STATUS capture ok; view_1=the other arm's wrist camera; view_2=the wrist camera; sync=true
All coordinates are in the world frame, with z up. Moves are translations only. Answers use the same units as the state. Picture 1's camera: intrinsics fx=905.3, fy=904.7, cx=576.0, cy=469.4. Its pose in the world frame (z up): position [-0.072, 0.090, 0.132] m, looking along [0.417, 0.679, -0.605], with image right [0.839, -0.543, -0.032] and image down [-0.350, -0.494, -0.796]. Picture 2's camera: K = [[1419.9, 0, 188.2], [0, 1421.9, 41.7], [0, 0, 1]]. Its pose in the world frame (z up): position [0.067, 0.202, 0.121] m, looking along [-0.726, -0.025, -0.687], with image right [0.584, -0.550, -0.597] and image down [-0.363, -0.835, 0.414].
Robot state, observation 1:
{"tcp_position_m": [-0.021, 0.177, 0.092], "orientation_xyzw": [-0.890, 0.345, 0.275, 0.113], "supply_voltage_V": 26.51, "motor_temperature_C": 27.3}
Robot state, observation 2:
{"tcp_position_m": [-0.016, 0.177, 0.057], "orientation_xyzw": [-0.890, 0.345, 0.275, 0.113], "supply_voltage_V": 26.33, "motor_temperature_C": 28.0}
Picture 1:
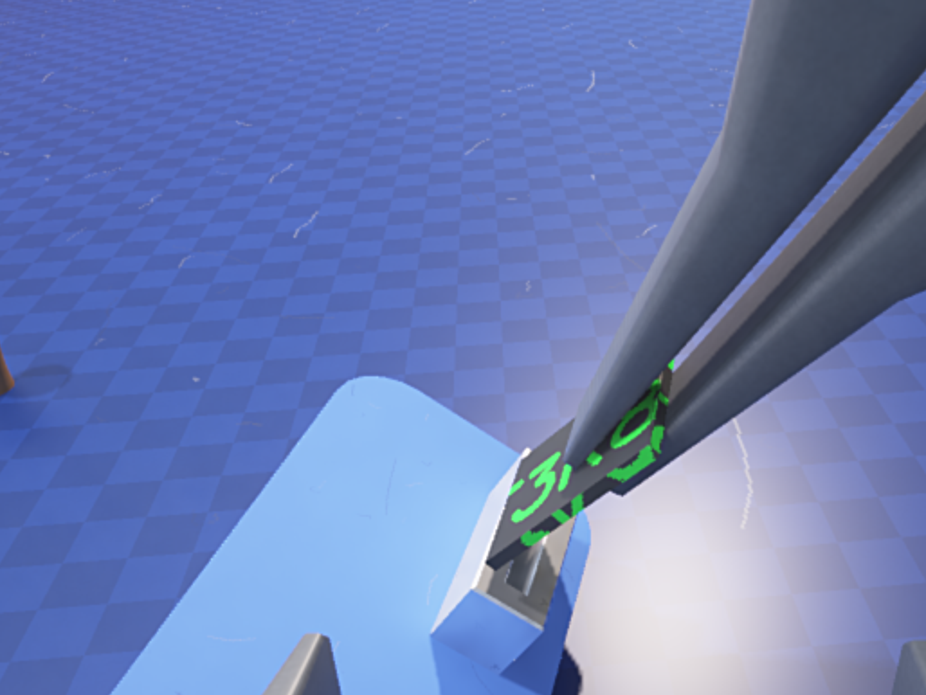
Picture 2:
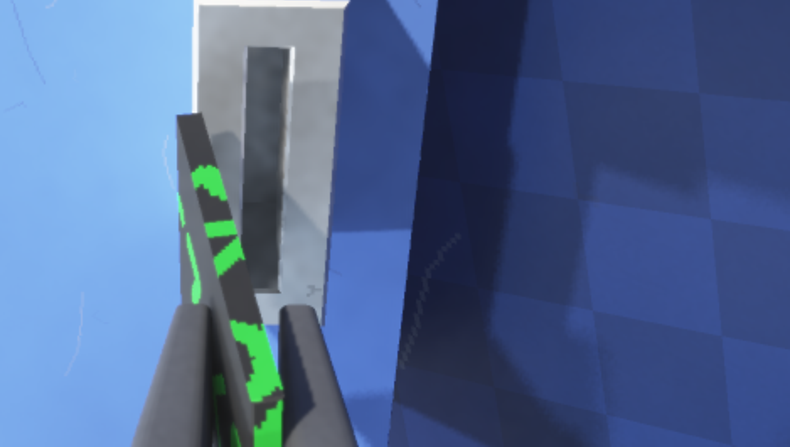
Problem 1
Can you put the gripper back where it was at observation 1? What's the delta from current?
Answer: [-0.005, 0.000, 0.035]
